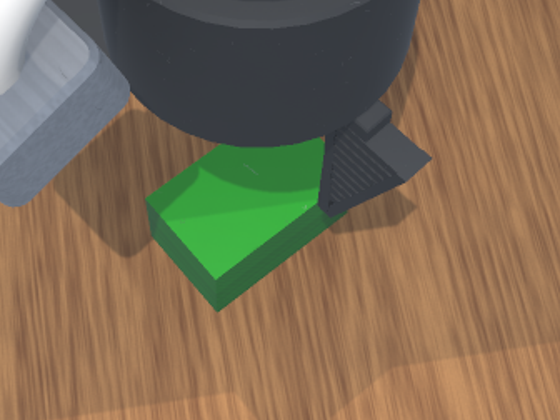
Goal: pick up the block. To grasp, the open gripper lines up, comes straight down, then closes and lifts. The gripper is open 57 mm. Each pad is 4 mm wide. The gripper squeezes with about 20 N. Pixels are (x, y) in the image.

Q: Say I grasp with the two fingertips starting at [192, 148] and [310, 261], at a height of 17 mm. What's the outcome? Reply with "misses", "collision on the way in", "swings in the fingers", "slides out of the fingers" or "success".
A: success
